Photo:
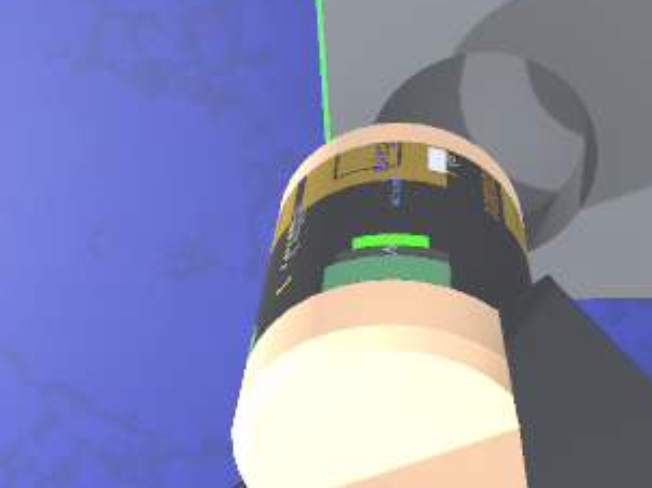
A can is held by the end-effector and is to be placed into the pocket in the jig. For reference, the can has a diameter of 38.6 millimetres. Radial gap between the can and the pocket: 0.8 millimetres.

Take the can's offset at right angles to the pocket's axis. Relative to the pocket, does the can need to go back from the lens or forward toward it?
Forward toward the lens, 1 mm.
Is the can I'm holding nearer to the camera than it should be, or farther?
It's farther than it should be.
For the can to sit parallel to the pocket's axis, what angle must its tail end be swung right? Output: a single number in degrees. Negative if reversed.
1
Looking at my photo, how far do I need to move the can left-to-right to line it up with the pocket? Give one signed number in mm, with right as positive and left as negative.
+14 mm
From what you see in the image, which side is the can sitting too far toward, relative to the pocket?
The left
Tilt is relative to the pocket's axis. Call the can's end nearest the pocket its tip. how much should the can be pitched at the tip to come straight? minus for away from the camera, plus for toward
-4°
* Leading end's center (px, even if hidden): [400, 225]
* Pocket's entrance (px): [481, 163]
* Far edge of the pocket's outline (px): [485, 262]
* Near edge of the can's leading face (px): [391, 129]
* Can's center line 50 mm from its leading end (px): [392, 451]
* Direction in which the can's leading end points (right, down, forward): [0.02, -0.58, 0.82]
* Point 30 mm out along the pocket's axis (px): [493, 249]
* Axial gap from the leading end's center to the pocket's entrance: 18 mm
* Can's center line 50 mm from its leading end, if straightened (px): [396, 427]
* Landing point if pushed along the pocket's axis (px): [401, 176]
